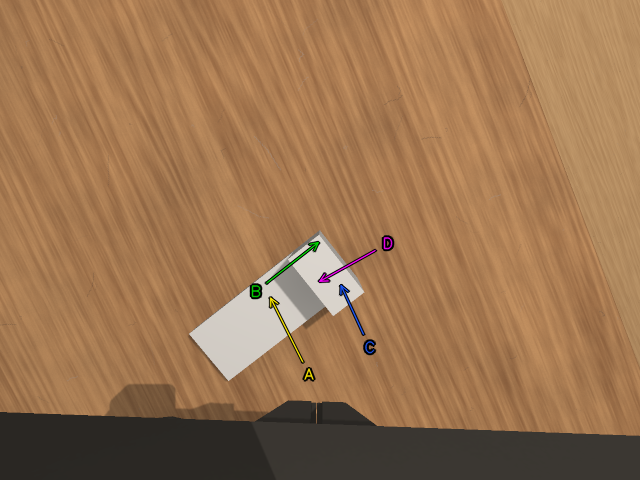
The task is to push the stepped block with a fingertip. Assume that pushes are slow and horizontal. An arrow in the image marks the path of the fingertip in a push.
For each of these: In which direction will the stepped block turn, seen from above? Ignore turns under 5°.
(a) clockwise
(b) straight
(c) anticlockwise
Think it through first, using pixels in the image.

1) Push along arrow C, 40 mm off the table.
Center of mass: (293, 292)
Path: (363, 334) to (341, 285)
Looking along the push, its line passes 37 mm right of the center of mass.
Pushing on the right turns it counterclockwise.
Answer: c
